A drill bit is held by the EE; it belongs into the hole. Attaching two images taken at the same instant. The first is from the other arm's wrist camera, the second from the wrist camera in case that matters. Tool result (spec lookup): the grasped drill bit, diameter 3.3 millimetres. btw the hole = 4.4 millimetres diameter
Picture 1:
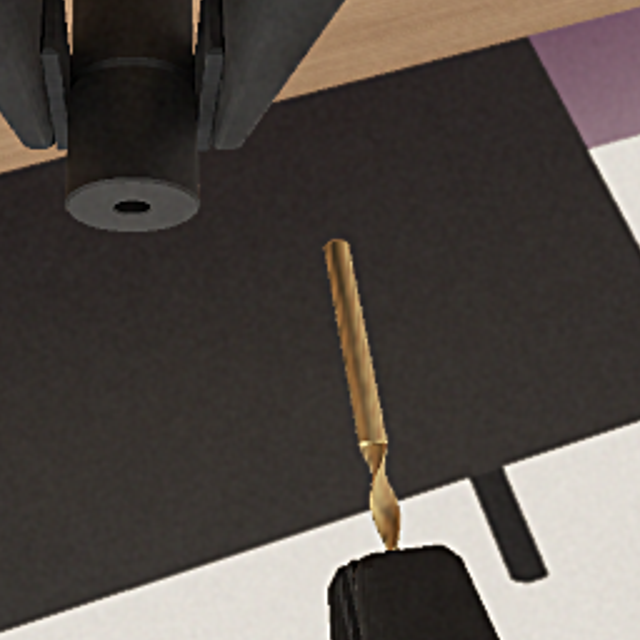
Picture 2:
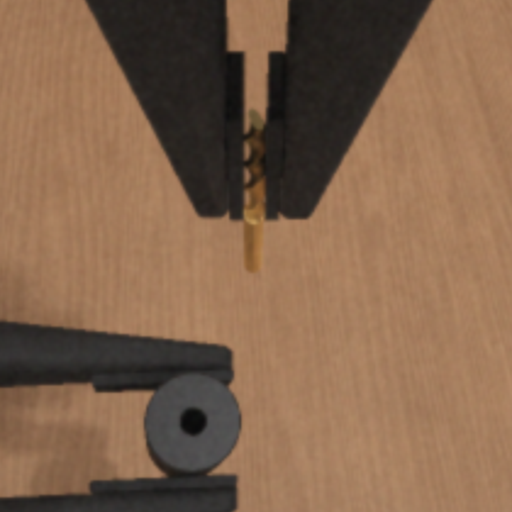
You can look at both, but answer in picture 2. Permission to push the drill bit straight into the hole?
Not yet. Swing the drill bit's rear end 5° to the right and 2° toward the bottom of the picture, pivoting on its leading end. Move the drill bit 10 mm to the left and 28 mm toward the bottom of the picture. Then guide it straight in.
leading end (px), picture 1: [335, 244]
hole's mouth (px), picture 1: [132, 208]
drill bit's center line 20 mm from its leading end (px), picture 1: [363, 394]
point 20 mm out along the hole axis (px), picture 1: [132, 374]
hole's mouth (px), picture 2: [193, 421]
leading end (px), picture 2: [252, 265]
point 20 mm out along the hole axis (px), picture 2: [198, 407]
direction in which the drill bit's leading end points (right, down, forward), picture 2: [-0.02, 0.41, 0.91]
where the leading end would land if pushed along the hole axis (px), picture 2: [252, 265]
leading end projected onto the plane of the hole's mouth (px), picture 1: [335, 241]
